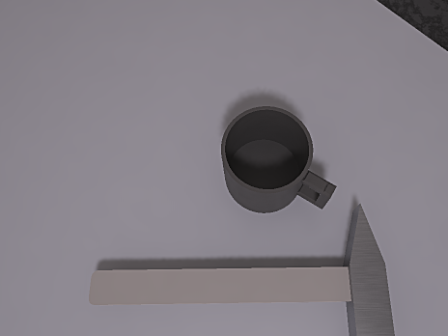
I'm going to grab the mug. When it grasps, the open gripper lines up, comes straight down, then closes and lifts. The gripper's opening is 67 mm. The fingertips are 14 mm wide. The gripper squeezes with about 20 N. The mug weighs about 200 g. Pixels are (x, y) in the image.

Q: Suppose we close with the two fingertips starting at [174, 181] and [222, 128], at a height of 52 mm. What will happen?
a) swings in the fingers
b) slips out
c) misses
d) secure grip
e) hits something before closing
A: c
